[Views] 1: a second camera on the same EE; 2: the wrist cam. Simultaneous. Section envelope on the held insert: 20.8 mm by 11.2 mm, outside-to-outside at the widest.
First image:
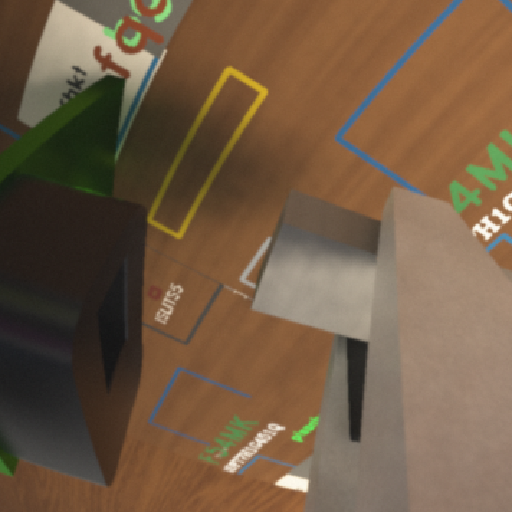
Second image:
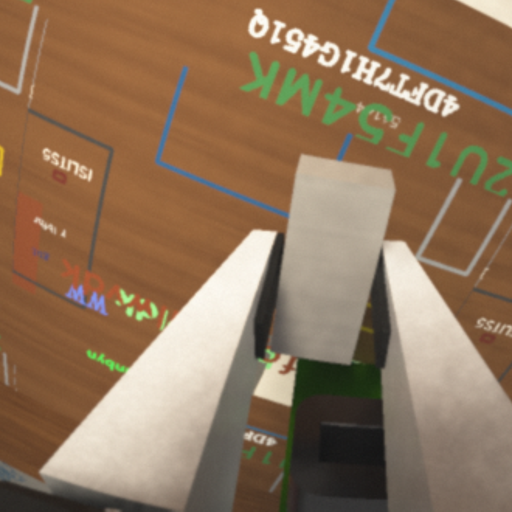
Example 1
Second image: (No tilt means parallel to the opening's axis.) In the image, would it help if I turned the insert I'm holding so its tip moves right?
Yes
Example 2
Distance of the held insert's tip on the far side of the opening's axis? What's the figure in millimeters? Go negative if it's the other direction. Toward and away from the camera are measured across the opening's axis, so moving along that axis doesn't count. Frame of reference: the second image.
11.0
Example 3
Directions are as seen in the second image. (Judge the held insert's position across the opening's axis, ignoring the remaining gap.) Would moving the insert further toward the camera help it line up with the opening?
Yes
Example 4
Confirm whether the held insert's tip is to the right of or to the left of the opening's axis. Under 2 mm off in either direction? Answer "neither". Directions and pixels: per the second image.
Left
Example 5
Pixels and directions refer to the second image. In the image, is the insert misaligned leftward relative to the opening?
Yes
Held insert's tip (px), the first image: [269, 249]
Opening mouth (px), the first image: [115, 328]
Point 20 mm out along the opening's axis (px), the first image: [214, 355]
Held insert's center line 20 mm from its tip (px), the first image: [368, 281]
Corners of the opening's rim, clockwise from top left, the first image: [126, 257], [127, 340], [108, 393], [98, 312]
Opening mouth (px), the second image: [362, 444]
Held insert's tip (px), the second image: [311, 344]
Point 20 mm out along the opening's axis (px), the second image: [374, 399]
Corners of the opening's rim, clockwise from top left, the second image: [321, 422], [402, 428], [406, 465], [319, 460]
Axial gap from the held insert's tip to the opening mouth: 25.5 mm
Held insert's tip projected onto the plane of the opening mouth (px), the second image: [304, 405]
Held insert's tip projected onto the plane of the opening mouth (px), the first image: [139, 213]
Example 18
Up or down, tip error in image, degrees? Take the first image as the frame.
Up 2°
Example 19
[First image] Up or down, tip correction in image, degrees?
Down 2°
